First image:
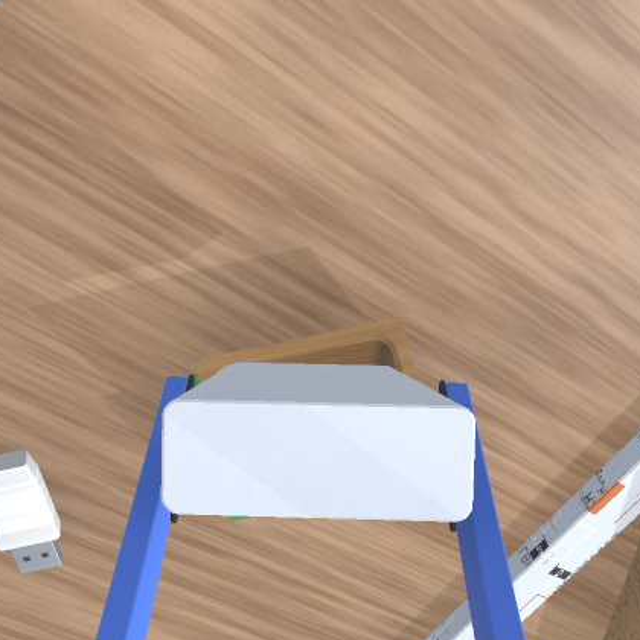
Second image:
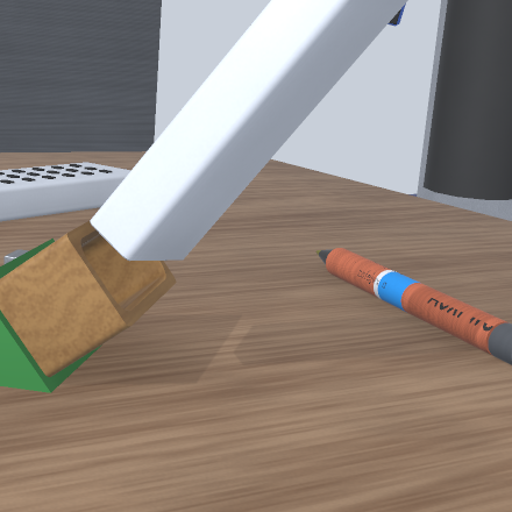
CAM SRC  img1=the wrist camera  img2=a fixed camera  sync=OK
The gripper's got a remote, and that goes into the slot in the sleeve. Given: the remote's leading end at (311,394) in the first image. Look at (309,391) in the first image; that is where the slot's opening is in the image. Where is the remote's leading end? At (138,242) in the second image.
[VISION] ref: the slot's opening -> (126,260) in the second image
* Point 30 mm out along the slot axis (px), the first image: (309,360)
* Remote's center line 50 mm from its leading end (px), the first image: (312,413)
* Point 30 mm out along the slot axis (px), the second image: (224,195)
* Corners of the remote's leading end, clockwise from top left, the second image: (86,220), (148,224), (184,260), (127,261)
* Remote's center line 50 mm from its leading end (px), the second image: (272,83)
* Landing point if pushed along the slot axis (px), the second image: (121,253)
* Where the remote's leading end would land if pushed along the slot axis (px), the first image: (311,399)
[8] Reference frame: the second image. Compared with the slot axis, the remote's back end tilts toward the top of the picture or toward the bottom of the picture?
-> Up
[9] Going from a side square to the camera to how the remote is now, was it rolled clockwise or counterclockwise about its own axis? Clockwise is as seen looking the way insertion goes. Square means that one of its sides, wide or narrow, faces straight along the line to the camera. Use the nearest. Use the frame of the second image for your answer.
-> Clockwise
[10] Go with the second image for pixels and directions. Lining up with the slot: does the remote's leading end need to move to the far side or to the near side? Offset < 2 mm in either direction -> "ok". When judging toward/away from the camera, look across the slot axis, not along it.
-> ok
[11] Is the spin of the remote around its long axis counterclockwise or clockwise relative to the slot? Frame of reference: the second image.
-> Clockwise
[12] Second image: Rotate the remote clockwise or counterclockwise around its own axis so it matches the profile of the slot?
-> Counterclockwise
